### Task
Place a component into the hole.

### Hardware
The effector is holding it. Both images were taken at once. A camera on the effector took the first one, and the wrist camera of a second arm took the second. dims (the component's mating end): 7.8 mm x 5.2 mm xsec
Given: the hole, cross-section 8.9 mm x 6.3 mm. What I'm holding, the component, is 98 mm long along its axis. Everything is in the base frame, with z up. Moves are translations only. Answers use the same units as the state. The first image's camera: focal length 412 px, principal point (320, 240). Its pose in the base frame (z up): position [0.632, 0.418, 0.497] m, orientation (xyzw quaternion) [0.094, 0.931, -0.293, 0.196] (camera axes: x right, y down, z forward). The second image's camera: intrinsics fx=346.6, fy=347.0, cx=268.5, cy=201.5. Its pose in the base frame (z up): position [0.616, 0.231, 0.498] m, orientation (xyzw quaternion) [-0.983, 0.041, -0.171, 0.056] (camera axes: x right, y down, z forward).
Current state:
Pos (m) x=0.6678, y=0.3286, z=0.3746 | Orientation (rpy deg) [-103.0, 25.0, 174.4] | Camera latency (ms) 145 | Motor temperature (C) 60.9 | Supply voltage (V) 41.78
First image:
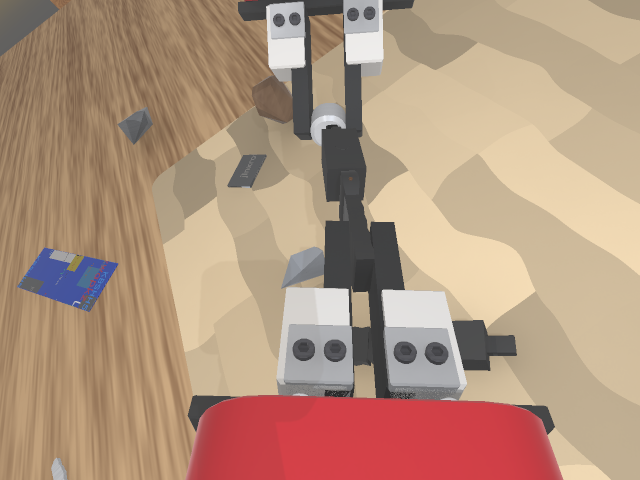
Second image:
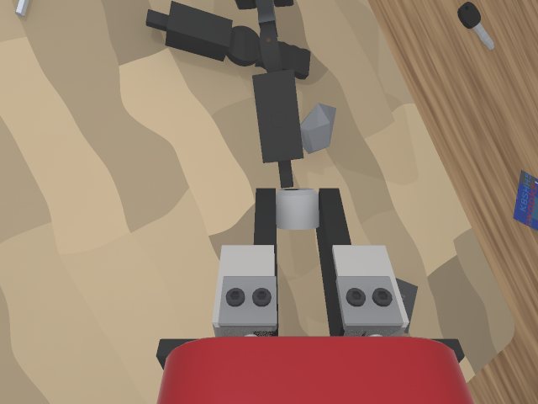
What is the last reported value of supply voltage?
41.78 V
